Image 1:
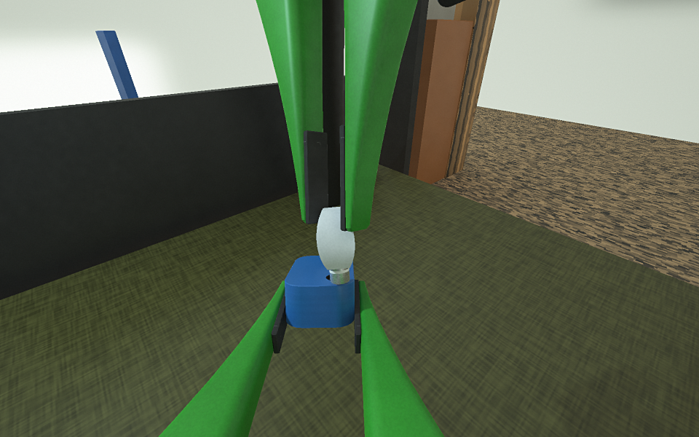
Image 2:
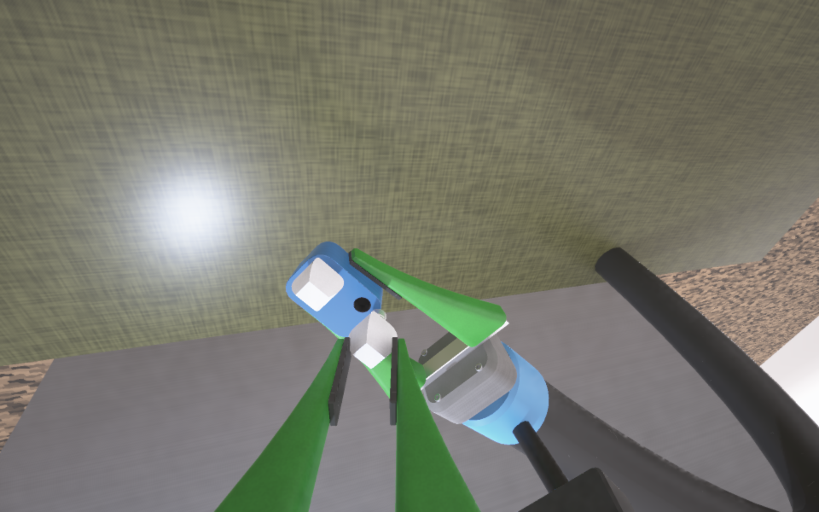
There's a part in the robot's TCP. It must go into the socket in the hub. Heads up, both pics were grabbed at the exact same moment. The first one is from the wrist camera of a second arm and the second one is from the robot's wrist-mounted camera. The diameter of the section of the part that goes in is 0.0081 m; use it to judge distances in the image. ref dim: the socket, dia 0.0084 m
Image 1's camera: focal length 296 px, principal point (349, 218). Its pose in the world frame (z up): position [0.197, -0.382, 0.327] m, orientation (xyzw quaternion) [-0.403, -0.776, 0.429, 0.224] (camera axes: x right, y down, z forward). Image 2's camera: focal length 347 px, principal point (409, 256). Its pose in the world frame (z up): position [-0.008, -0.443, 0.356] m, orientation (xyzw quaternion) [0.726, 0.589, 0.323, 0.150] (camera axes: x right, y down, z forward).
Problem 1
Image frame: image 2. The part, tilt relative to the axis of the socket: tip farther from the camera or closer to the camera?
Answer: Closer
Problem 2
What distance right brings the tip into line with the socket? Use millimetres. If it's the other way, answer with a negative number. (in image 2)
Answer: -9
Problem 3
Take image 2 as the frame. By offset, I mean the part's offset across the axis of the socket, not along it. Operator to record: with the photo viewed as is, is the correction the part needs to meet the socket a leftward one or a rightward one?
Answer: Leftward
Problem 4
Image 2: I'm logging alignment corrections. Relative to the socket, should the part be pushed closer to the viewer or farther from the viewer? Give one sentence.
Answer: It should be pushed closer to the viewer.
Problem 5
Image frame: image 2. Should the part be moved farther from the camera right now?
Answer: No
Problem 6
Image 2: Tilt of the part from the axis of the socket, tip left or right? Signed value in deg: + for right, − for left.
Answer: 3.6
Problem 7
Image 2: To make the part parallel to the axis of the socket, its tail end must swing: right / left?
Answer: Right
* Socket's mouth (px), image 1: (335, 277)
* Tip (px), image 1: (340, 280)
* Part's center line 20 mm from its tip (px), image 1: (335, 233)
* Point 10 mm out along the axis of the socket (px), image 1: (335, 255)
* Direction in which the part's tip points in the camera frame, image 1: [0.09, 0.99, 0.14]
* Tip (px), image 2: (378, 315)
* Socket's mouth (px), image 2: (362, 304)
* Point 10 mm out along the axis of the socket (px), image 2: (360, 315)
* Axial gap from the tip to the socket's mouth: 2 mm
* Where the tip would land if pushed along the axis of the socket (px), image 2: (378, 313)
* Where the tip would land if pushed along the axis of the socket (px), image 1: (340, 284)
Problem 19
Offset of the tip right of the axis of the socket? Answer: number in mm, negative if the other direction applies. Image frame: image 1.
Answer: 2
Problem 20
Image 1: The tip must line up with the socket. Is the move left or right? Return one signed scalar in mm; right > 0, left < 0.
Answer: -2
